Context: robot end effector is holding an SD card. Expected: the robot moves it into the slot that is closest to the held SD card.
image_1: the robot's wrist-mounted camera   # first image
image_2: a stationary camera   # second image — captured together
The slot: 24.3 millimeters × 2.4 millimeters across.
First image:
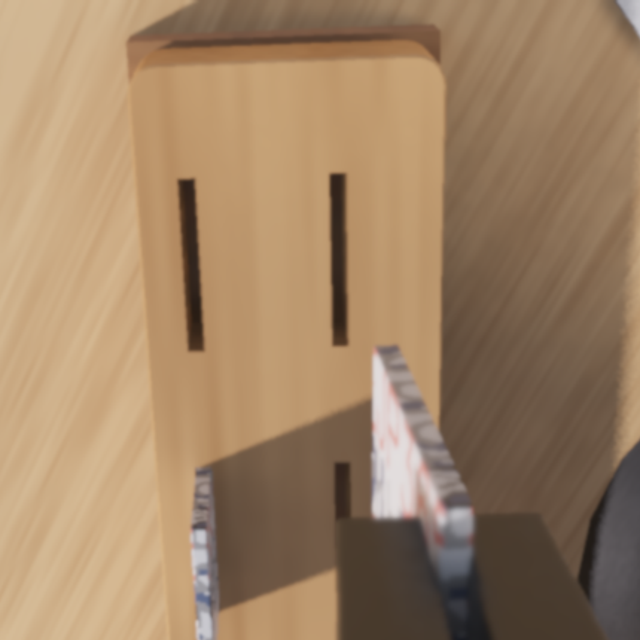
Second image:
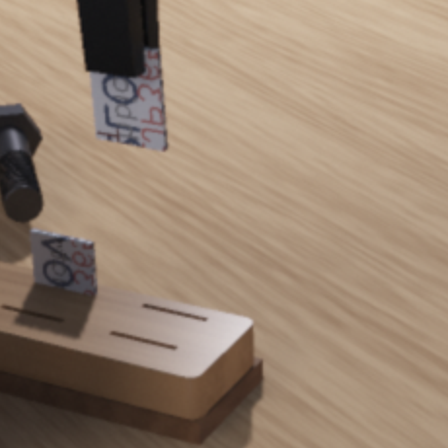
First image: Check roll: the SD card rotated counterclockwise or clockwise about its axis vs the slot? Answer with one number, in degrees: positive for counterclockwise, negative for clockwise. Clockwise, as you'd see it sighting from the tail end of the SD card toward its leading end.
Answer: -1
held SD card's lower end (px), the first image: (384, 470)
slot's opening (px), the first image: (339, 261)
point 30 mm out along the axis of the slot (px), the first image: (355, 333)
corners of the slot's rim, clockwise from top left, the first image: (328, 173), (347, 172), (349, 346), (331, 346)
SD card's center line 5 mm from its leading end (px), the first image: (392, 494)
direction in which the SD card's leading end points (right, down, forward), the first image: [-0.07, -0.39, 0.92]
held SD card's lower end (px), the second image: (132, 144)
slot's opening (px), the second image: (143, 340)
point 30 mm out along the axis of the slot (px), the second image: (138, 255)
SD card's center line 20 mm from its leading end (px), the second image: (126, 83)
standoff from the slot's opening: 67.4 mm
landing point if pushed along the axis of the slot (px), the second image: (142, 340)
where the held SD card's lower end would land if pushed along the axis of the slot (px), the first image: (339, 262)
